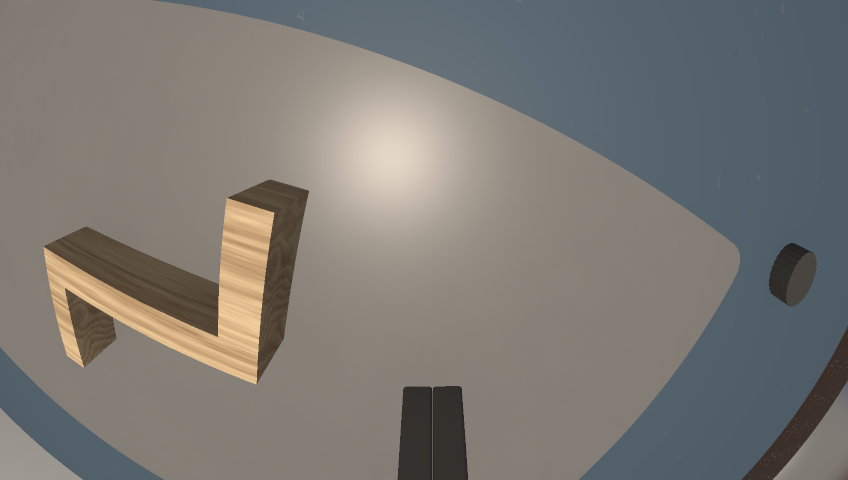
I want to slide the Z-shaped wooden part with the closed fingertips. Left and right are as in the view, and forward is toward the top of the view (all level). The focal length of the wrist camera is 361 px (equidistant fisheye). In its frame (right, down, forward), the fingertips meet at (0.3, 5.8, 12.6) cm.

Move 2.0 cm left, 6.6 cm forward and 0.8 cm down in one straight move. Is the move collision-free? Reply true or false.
true

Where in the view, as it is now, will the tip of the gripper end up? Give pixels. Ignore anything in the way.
(369, 216)

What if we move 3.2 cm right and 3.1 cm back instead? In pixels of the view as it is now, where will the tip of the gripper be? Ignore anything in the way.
(505, 444)
